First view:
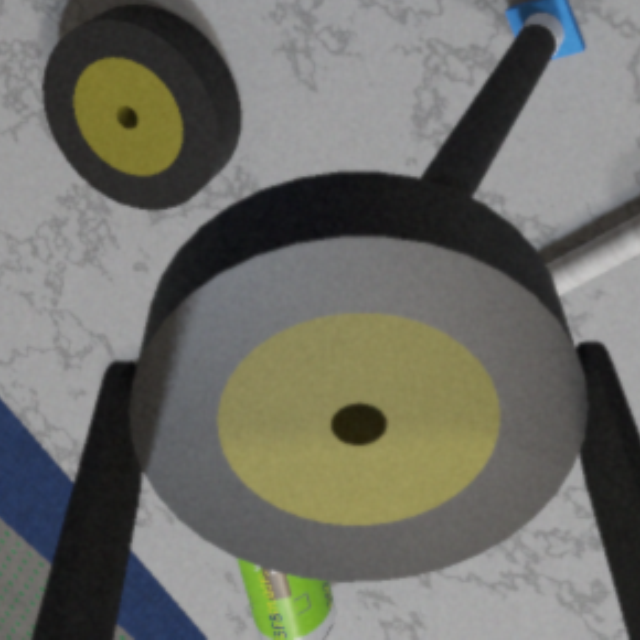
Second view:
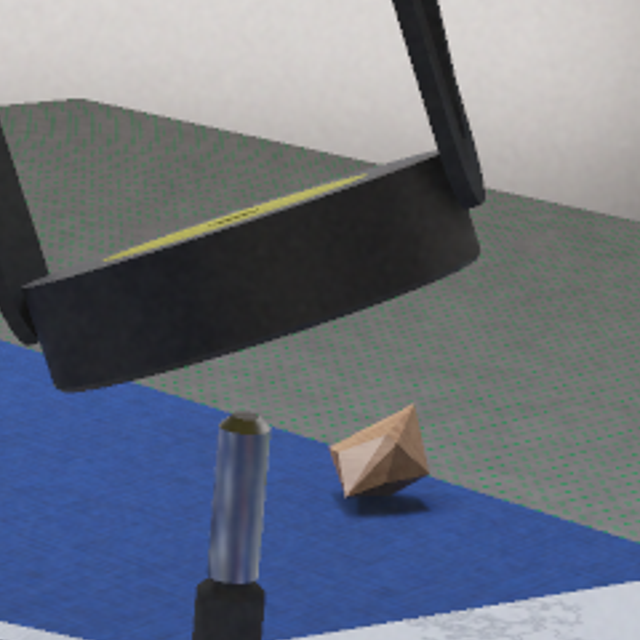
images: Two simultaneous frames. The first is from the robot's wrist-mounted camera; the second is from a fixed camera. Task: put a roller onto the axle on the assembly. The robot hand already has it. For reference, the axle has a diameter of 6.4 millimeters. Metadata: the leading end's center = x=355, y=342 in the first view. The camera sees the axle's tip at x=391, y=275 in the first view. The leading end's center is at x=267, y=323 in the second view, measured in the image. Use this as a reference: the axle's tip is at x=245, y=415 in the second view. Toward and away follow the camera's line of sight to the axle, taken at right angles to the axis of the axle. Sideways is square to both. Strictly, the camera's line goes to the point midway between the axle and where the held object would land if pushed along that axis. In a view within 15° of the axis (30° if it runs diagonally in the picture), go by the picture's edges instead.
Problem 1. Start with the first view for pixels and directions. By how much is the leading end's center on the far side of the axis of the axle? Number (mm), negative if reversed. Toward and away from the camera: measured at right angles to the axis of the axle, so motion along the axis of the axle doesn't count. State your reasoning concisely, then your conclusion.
The first view: leading end at x=355, y=342, axle at x=391, y=275
The second view: leading end at x=267, y=323, axle at x=245, y=415
Let g be the gap along the axis, d the offset away from the first view's camera, and s the offset to the right in the first view
s ≈ 0.6 mm
In the first view it looks 9.8 mm out along the axis: 0.63 g + 0.78 d = 9.8
In the second view it looks 11.3 mm out along the axis: 0.96 g + 0.22 d + 0.15 s = 11.3
Solving: g = 10.8 mm, d = 3.8 mm
Answer: 3.8

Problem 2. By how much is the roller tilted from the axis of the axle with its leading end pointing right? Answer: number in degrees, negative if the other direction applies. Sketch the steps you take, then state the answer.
Leading end at x=355, y=342
10 mm back along its center line: x=357, y=401
If it were straight, that would be at x=324, y=392
The difference has a component of 33.2 px right
At about 8.41 px/mm, that's 33.2 / 8.41 = 3.9 mm
Its tail end leans asin(3.9 / 10) = 23° that way, so its leading end points left
Answer: -23
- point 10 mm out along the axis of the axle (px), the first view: x=365, y=317
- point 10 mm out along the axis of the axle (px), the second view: x=252, y=336
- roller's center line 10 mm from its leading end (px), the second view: x=242, y=245
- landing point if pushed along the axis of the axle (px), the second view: x=260, y=409
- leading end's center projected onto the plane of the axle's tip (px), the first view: x=384, y=296

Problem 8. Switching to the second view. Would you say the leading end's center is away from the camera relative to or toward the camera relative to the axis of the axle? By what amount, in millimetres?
away, 3.5 mm

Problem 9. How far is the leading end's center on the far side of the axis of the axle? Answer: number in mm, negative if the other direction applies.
3.5
